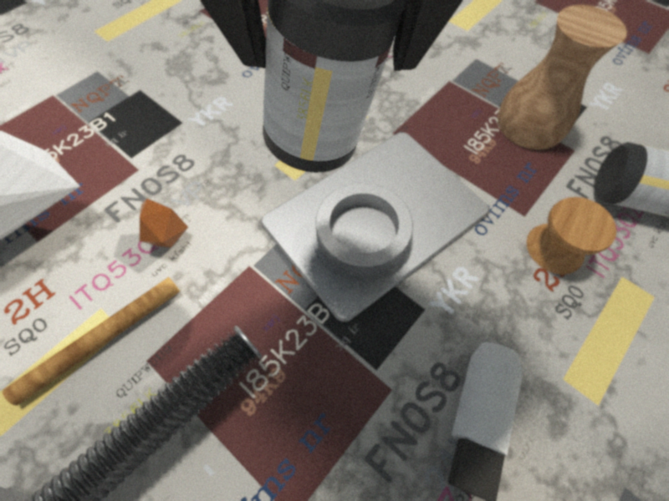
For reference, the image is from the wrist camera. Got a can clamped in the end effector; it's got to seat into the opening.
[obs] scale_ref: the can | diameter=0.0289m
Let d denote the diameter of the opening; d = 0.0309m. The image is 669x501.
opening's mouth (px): [364, 221]
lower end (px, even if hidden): [309, 139]
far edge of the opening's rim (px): [364, 193]
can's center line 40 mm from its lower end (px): [334, 11]
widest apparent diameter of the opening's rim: 70 px
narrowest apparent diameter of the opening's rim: 59 px
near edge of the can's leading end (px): [306, 170]
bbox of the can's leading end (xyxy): [269, 110, 348, 171]
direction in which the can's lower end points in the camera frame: [-0.20, 0.45, 0.87]
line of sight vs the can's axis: 44 degrees
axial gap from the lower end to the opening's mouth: 55.1 mm
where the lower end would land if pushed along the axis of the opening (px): [315, 229]
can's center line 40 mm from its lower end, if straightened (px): [300, 9]
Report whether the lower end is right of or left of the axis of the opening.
left
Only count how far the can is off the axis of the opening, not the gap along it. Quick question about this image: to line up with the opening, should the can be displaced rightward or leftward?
It should be displaced rightward.
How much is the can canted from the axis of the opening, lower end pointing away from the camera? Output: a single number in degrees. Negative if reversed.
-1
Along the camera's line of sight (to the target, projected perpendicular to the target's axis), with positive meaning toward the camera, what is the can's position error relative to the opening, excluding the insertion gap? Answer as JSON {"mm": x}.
{"mm": 4.8}
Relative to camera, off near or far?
Near
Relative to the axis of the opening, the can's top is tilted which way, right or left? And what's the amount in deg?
right, 11 degrees
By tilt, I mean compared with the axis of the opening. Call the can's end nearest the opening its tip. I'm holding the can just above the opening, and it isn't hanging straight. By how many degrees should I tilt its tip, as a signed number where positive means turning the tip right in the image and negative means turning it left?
11°
